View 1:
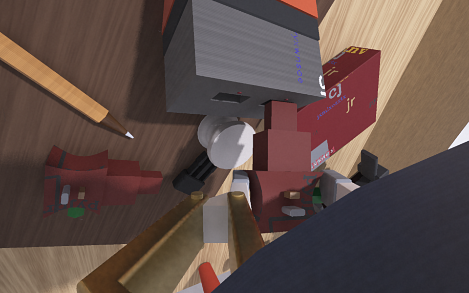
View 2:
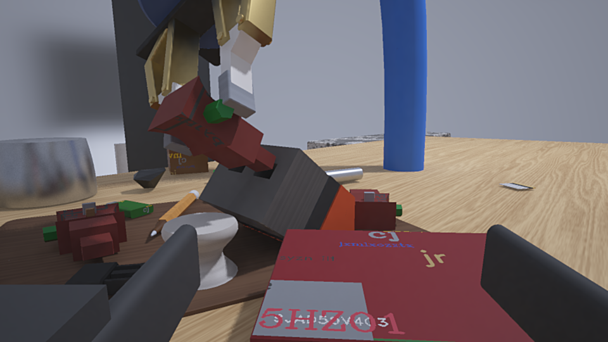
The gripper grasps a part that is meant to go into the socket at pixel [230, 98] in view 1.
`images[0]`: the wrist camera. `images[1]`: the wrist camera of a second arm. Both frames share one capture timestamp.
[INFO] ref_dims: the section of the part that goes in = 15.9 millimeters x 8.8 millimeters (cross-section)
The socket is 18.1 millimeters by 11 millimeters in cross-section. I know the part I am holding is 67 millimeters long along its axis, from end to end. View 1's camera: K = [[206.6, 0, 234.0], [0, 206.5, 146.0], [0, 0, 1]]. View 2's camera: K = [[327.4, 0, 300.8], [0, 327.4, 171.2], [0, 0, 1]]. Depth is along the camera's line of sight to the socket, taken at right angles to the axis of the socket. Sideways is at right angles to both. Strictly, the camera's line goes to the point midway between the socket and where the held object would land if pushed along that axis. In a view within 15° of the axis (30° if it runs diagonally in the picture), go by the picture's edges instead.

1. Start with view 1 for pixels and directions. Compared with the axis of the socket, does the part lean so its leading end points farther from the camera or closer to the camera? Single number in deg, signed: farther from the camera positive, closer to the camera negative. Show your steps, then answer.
If it were straight, the part would be seen about 73° from end-on
It's seen about 73° from end-on
Its back end leans 73 - 73 = 0°
So: 0
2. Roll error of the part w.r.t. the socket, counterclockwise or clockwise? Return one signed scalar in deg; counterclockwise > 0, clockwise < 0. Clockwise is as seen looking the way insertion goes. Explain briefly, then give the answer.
Across its leading end, its midline runs from [268, 102] to [291, 105]
Matched to the socket, that would run from [270, 101] to [290, 106]
So it's rolled about 13° counterclockwise
So: 13
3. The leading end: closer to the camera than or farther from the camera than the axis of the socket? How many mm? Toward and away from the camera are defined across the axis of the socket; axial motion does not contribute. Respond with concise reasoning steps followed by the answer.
View 1: leading end at [280, 104], socket at [230, 98]
View 2: leading end at [266, 164], socket at [238, 164]
Let g be the gap along the axis, d the offset away from view 1's camera, and s the offset to the right in view 1
s ≈ 26.1 mm
In view 1 it looks 5.3 mm out along the axis: 0.94 g + 0.33 d - 0.04 s = 5.3
In view 2 it looks -14.0 mm out along the axis: 0.86 g - 0.4 d - 0.32 s = -14.0
Solving: g = 1.0 mm, d = 16.3 mm
So: 16.3 mm farther
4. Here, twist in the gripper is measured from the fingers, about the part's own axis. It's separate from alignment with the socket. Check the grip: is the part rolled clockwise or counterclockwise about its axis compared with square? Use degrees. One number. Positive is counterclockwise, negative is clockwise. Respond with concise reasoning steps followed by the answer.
Across its leading end, its midline runs from [268, 102] to [291, 105]
Square in the fingers, that would run from [267, 103] to [293, 104]
So it's rolled about 17° clockwise
So: -17
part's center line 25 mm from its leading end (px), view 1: [280, 147]
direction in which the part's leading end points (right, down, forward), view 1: [0.02, -1.00, 0.09]
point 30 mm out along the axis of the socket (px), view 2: [205, 140]
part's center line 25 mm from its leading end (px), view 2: [235, 145]
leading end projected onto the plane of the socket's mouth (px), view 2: [267, 165]
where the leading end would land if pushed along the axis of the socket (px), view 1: [280, 102]
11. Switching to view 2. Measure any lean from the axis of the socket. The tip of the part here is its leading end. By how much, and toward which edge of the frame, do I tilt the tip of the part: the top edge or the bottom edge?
5° toward the bottom edge
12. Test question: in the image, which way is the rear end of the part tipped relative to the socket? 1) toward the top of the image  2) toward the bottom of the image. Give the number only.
2
